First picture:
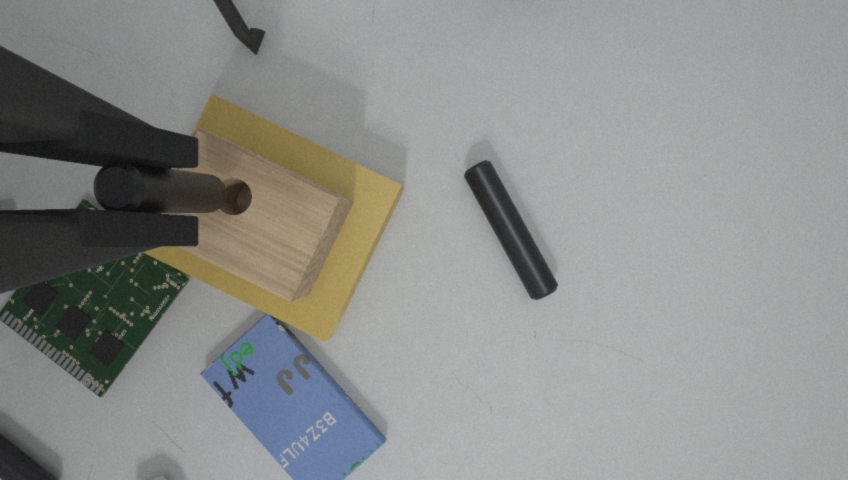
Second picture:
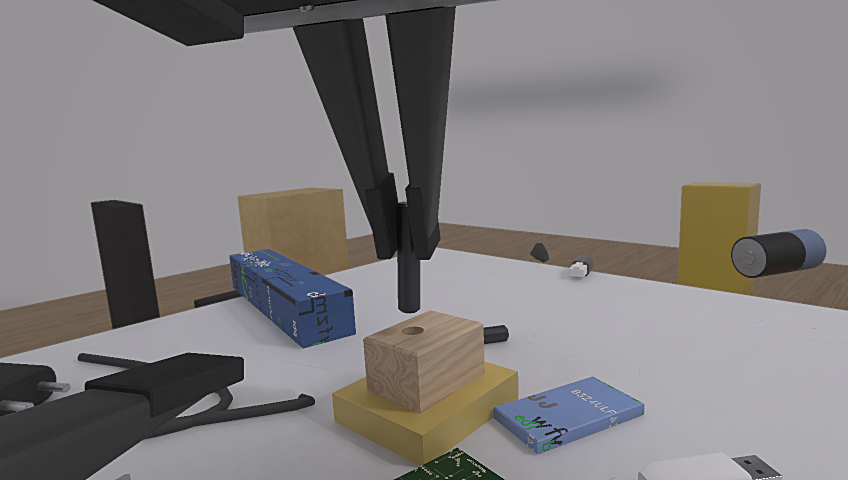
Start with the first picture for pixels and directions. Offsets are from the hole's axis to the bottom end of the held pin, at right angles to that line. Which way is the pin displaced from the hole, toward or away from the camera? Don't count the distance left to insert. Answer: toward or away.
away

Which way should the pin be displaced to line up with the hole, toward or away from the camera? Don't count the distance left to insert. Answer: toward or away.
toward

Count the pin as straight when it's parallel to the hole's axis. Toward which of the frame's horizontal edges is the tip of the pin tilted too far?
Toward the top edge
